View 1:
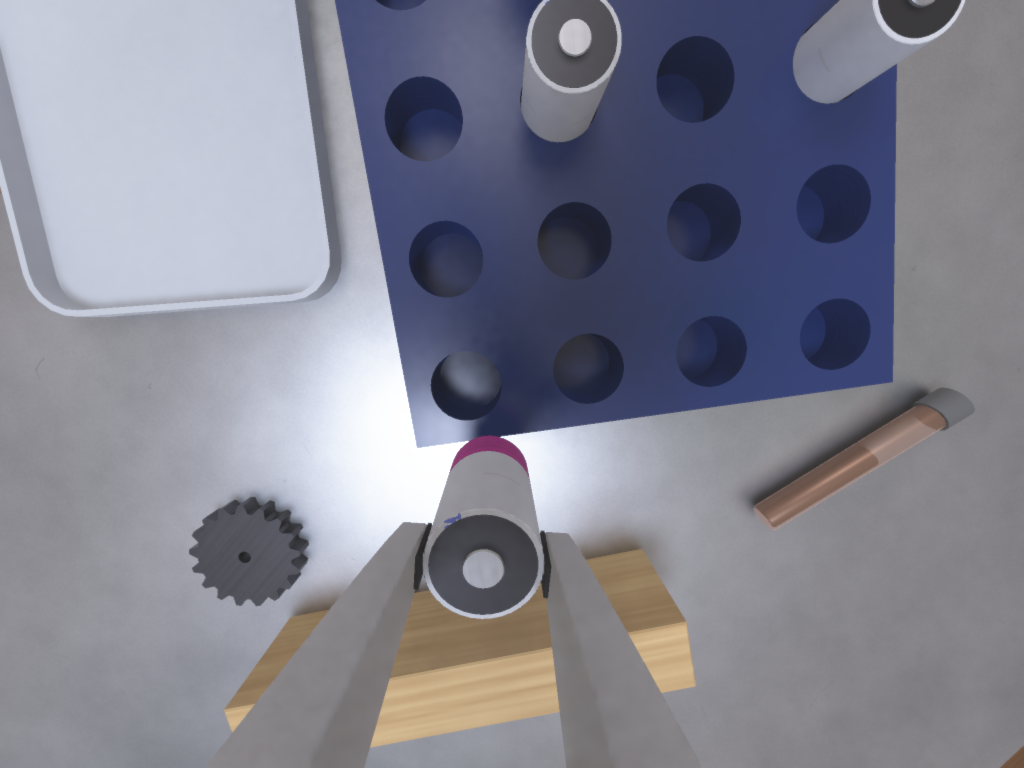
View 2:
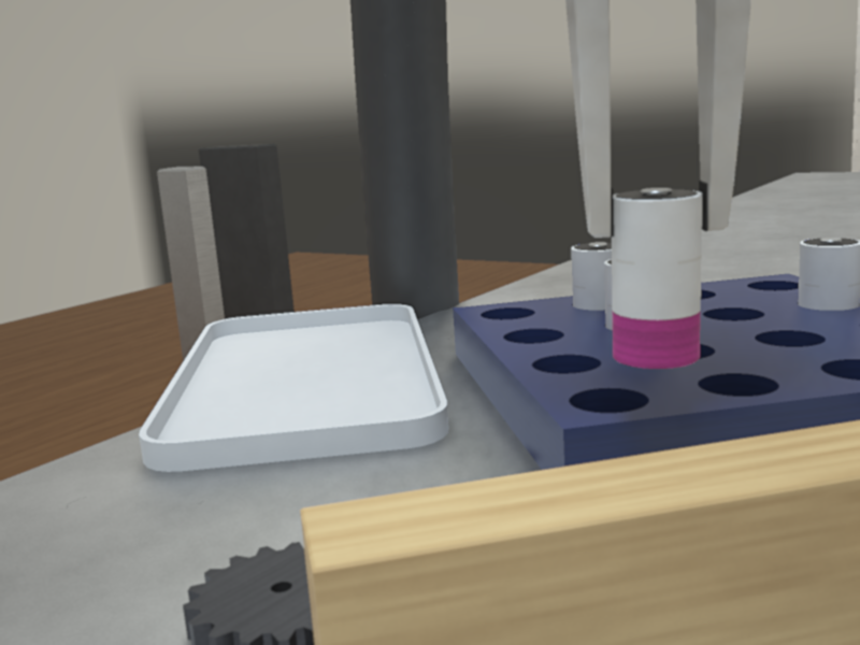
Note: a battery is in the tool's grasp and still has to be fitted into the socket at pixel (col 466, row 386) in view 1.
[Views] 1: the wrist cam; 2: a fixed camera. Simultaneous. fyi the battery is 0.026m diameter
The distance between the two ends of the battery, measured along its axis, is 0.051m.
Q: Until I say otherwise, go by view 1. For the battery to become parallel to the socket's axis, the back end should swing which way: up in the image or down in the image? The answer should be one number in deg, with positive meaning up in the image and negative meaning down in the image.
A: 1
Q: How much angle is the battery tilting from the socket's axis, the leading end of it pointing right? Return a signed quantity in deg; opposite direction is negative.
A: 0
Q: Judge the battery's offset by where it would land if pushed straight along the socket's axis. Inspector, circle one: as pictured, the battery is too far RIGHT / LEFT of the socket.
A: Right
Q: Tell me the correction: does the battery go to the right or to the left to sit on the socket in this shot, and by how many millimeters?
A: To the left, 9 millimeters
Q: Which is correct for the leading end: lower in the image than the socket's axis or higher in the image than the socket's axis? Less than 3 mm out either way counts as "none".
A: lower
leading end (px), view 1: (489, 472)
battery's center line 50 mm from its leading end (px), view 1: (483, 566)
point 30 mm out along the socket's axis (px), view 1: (457, 402)
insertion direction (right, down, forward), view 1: [-0.01, -0.15, 0.99]
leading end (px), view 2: (655, 356)
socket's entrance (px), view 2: (608, 400)
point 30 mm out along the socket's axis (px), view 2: (606, 314)
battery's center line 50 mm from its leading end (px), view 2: (656, 194)
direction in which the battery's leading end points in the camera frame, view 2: [0.06, 0.97, 0.25]
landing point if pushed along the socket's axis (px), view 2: (656, 423)
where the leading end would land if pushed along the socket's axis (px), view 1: (491, 451)
